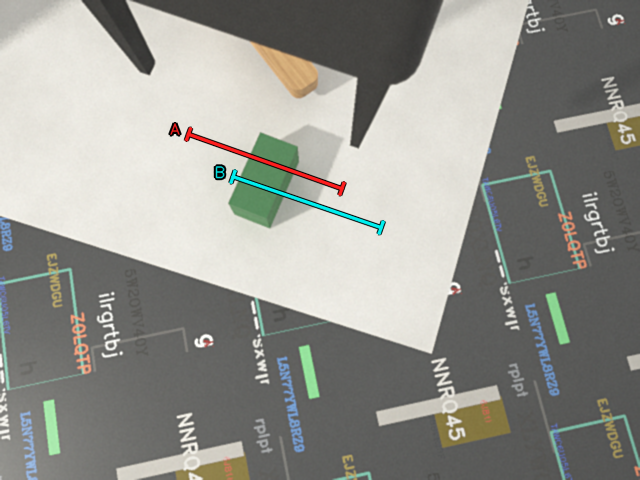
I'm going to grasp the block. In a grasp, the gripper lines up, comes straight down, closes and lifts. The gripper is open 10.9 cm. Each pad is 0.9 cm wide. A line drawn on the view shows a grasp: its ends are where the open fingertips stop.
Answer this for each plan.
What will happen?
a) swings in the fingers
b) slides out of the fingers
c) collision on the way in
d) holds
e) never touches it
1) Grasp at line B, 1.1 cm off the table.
d
